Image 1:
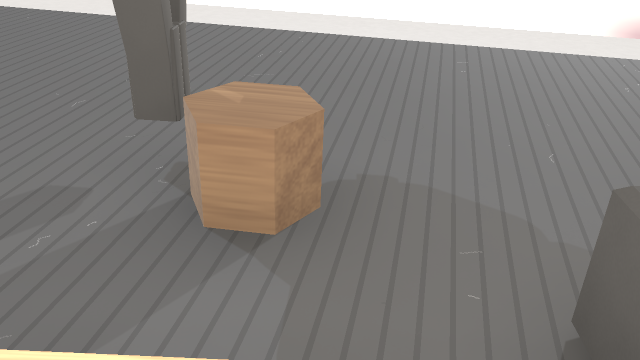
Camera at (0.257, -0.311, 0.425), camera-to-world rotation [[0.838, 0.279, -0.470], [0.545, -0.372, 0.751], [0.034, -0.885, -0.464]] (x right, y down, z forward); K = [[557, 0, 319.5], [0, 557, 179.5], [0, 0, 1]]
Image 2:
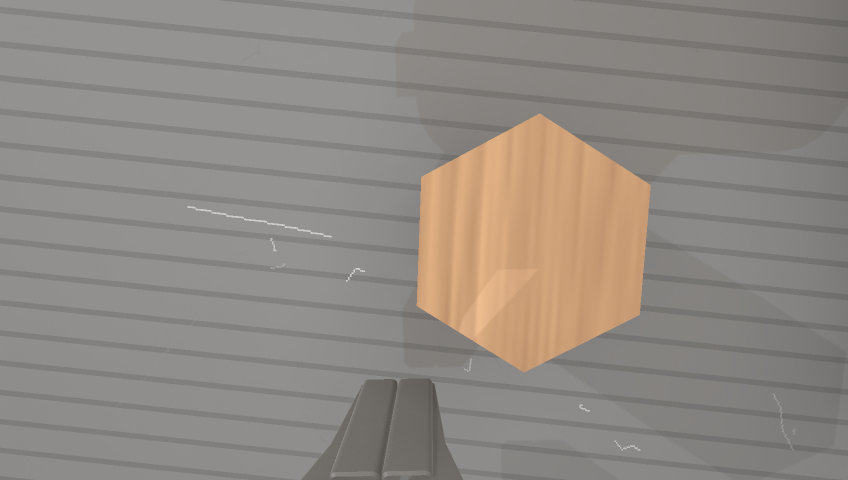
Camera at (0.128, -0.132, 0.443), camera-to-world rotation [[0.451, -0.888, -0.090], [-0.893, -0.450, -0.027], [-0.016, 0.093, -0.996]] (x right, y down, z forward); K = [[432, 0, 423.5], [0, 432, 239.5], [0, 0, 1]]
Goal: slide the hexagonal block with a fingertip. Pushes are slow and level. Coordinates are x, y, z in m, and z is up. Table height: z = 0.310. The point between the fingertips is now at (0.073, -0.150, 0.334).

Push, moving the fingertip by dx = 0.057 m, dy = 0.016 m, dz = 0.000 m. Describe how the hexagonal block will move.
It slides, and turns clockwise by about 50° (seen from above).

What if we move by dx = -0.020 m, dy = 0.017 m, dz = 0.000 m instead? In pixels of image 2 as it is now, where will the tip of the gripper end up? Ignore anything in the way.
(310, 451)

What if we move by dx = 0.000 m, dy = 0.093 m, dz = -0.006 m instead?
(97, 255)

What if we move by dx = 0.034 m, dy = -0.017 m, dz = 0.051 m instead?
(588, 444)

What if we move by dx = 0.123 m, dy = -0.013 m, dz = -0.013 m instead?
(649, 24)
